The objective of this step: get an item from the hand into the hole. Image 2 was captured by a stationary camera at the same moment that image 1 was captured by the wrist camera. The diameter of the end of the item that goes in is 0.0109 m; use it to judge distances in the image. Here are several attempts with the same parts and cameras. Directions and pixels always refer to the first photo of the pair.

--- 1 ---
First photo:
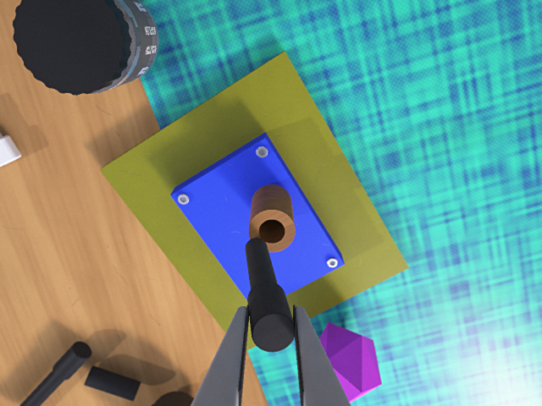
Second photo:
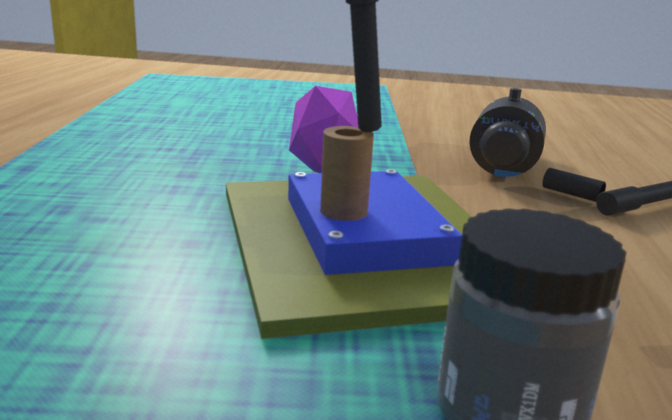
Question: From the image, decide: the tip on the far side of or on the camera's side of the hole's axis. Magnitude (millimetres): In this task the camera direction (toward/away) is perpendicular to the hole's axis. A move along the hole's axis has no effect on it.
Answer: far side, 8.5 mm
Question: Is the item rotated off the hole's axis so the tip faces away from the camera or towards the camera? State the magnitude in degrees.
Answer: away, 6.4°
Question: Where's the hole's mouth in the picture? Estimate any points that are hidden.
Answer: [271, 231]
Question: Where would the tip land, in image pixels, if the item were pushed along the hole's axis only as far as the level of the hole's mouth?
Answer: [256, 246]
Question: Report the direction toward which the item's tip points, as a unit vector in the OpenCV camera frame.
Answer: [-0.10, -0.25, 0.96]

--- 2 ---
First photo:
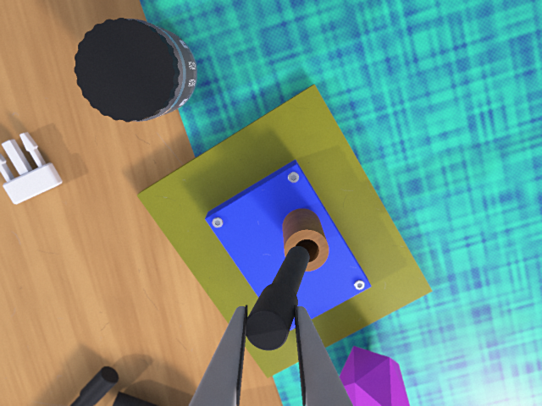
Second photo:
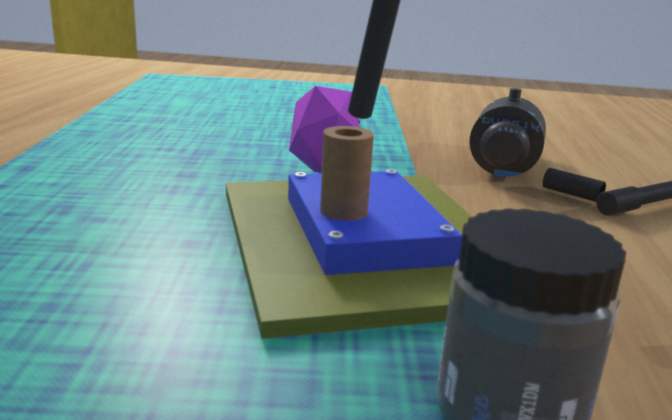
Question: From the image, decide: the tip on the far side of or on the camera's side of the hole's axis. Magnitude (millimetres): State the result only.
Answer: camera's side, 1.6 mm
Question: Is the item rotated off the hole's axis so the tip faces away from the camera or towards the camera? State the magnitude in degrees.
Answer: away, 6.7°
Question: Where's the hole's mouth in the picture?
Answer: [306, 251]
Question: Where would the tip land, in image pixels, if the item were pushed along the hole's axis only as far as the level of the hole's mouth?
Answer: [297, 249]
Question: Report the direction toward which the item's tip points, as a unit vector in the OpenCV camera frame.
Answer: [0.19, -0.18, 0.97]
